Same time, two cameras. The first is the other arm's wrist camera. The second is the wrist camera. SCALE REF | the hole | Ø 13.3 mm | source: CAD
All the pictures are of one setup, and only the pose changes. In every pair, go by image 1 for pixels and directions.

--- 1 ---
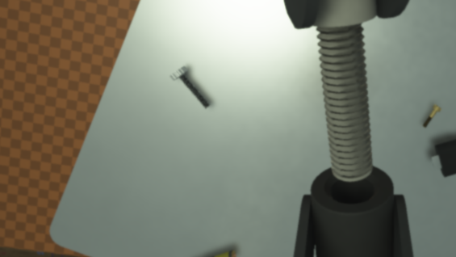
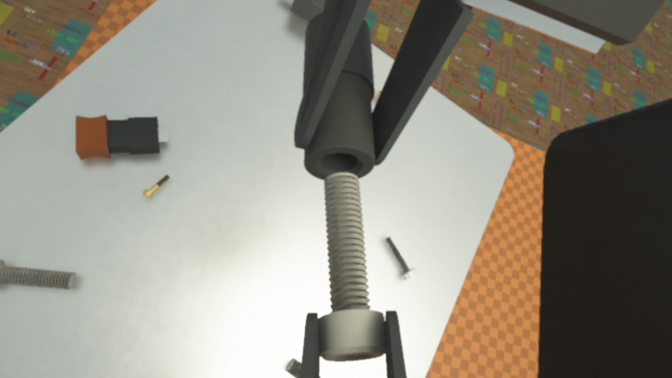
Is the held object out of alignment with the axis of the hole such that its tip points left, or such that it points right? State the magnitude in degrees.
right, 2°

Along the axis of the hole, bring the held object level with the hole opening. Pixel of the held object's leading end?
[353, 190]

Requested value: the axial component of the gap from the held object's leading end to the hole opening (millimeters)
7.3 mm

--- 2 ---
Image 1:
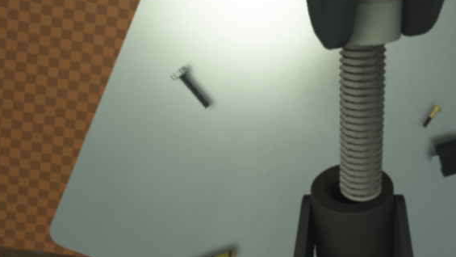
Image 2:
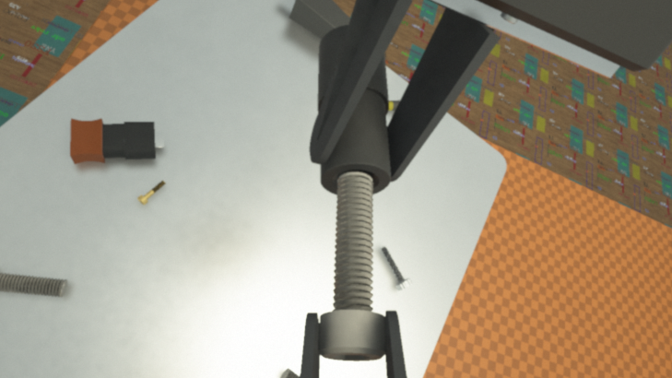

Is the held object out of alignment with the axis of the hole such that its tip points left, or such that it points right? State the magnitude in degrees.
left, 2°

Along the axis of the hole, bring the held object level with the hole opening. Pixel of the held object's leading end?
[361, 196]

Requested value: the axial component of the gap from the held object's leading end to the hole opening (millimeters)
2.5 mm

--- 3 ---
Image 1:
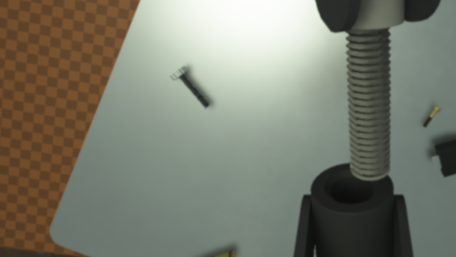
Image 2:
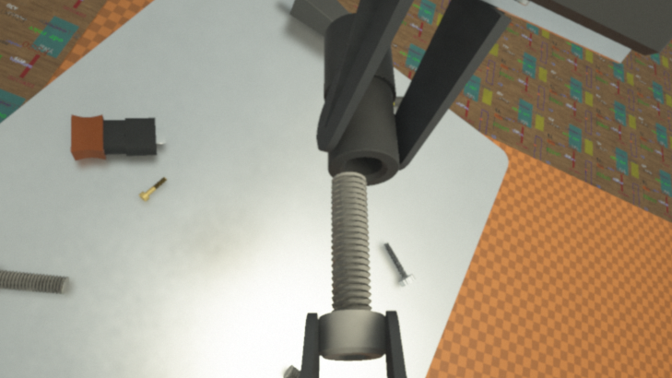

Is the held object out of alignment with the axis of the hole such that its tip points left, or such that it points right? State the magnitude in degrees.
0°

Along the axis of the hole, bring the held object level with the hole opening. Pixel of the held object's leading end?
[370, 183]

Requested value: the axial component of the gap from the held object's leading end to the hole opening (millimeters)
5.0 mm
